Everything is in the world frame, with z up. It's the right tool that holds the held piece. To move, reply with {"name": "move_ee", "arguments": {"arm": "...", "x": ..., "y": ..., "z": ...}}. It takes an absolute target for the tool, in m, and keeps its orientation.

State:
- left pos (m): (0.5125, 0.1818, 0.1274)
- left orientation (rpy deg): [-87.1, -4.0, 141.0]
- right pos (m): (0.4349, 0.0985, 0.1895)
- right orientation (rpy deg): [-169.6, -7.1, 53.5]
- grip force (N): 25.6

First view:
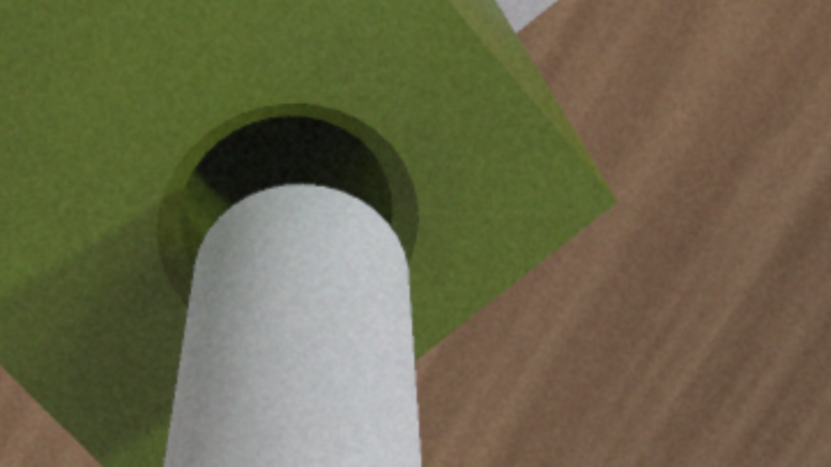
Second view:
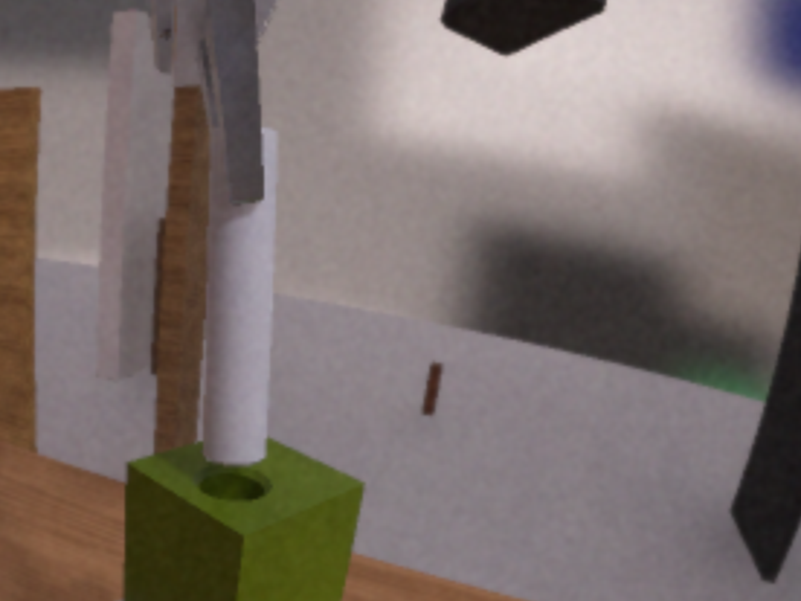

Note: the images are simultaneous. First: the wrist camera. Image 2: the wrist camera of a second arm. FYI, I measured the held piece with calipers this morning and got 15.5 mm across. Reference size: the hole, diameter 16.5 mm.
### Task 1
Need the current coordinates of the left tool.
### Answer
(0.5125, 0.1818, 0.1274)
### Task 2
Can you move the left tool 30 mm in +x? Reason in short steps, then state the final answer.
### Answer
Now at (0.5125, 0.1818, 0.1274)
Move by (0.0300, 0.0000, 0.0000)
x: 0.5125 + 0.0300 = 0.5425
y: 0.1818 + 0.0000 = 0.1818
z: 0.1274 + 0.0000 = 0.1274
Answer: {"name": "move_ee", "arguments": {"arm": "left", "x": 0.5425, "y": 0.1818, "z": 0.1274}}
